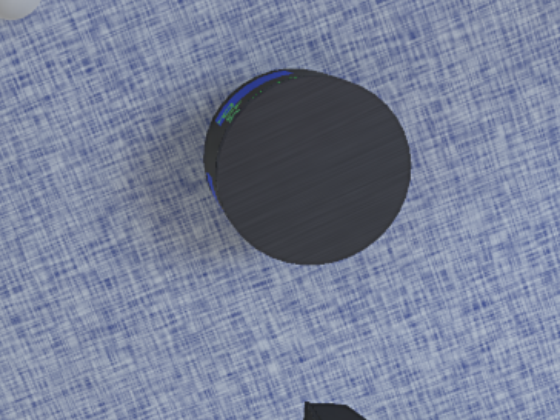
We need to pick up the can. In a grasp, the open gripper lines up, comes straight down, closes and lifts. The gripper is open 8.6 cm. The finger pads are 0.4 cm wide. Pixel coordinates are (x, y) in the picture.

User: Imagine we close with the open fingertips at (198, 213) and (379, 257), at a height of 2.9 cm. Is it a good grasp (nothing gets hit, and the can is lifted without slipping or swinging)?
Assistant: No
